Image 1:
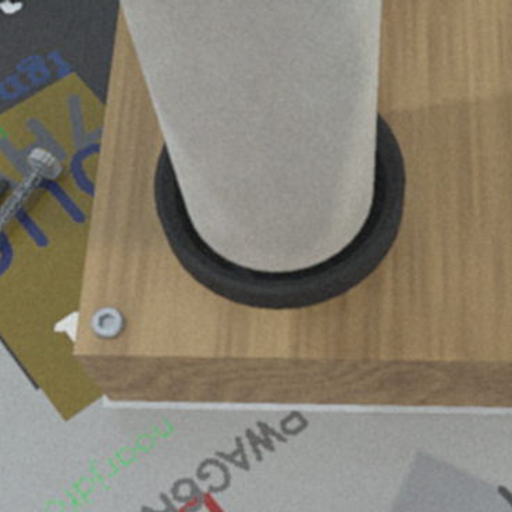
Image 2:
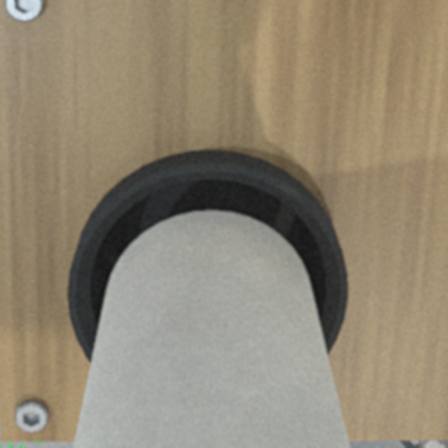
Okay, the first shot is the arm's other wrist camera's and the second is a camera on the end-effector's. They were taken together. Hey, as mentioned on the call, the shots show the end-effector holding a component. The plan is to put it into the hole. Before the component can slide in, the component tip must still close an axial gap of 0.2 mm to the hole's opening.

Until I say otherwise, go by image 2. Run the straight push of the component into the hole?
Yes. It's lined up and straight, so push it straight in.
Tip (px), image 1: x=279, y=186
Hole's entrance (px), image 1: x=279, y=178
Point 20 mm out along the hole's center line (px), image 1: x=270, y=111
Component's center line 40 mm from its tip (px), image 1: x=258, y=33
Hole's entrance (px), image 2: x=209, y=296
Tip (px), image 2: x=209, y=307
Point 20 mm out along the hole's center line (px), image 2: x=210, y=363
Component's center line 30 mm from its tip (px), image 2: x=211, y=418
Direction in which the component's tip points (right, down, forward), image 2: [-0.09, -0.26, 0.96]
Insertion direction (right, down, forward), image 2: [-0.08, -0.26, 0.96]
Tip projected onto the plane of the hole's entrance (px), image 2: x=209, y=306
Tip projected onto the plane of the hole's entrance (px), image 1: x=279, y=187
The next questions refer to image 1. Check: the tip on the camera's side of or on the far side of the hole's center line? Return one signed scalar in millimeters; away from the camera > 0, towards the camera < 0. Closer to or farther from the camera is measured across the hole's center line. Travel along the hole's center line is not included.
-1.7
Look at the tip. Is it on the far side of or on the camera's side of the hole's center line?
Camera's side
